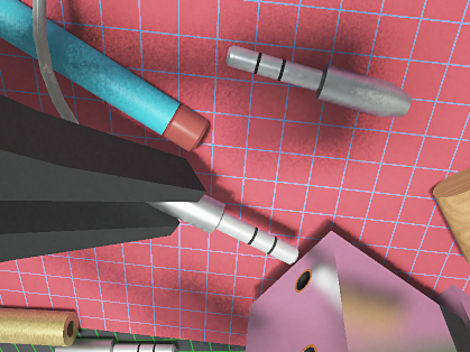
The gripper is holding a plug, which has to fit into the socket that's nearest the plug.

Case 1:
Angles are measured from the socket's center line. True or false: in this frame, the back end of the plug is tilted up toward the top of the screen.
False
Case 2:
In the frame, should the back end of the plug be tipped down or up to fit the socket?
up
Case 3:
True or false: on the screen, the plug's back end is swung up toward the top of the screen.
False
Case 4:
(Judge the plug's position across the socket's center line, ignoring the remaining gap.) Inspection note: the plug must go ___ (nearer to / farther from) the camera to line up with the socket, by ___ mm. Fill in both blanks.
Nearer to, 6.2 mm
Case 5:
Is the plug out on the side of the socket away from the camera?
Yes
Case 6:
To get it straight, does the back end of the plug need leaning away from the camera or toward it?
Toward the camera
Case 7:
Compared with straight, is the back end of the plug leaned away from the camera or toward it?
Away from the camera
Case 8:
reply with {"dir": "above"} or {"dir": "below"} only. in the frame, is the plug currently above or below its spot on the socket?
{"dir": "above"}
